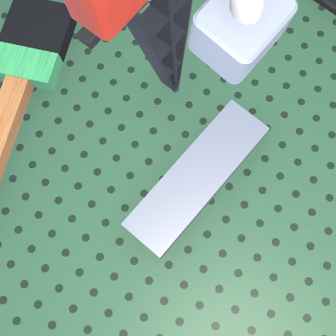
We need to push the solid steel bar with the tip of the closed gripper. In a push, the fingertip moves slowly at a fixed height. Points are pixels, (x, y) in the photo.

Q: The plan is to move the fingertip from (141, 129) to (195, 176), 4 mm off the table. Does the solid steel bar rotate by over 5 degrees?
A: No.
